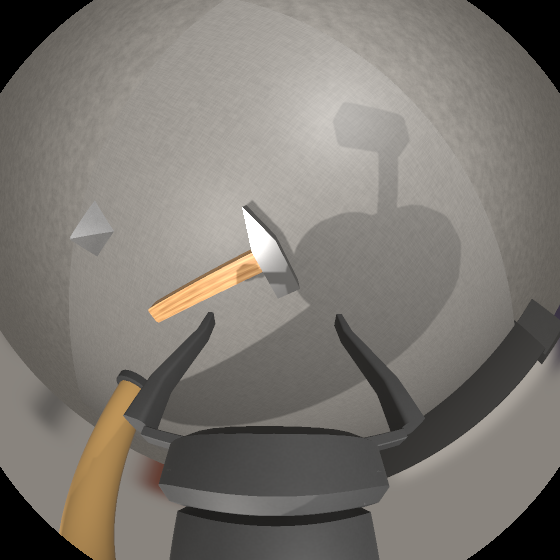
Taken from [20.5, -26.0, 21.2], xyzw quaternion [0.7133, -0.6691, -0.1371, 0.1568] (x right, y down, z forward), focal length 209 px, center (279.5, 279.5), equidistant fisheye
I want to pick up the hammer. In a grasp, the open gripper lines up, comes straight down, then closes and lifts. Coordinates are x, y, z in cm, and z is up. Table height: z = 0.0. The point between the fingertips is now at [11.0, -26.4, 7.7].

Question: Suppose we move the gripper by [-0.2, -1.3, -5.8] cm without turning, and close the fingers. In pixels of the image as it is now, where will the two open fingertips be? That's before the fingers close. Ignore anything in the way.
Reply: [241, 289] and [333, 290]

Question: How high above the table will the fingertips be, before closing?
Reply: 1.9 cm

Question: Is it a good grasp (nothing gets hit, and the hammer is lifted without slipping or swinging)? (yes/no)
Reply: no
